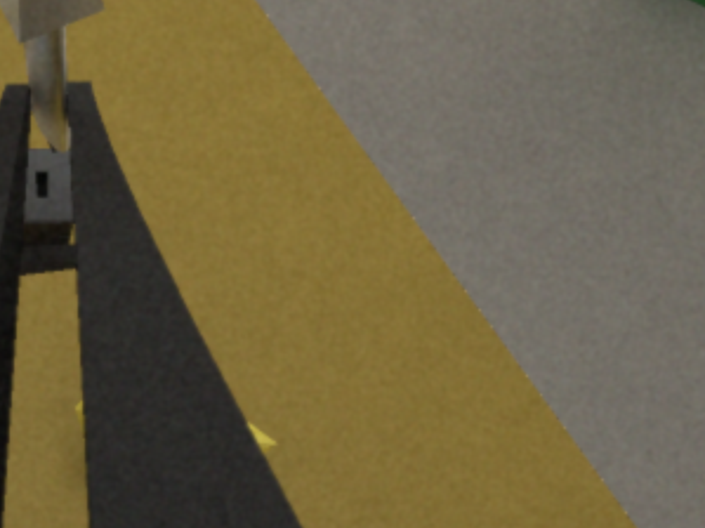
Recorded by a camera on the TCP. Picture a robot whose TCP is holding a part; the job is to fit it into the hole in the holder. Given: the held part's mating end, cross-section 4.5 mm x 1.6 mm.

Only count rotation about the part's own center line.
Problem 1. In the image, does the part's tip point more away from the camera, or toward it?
Away
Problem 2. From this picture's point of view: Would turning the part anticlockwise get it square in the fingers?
No
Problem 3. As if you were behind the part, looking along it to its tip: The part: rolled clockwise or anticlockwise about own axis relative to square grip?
Anticlockwise
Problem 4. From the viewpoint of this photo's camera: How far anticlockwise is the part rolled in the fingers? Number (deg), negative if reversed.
23
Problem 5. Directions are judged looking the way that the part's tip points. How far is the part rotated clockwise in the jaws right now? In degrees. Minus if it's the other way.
-23
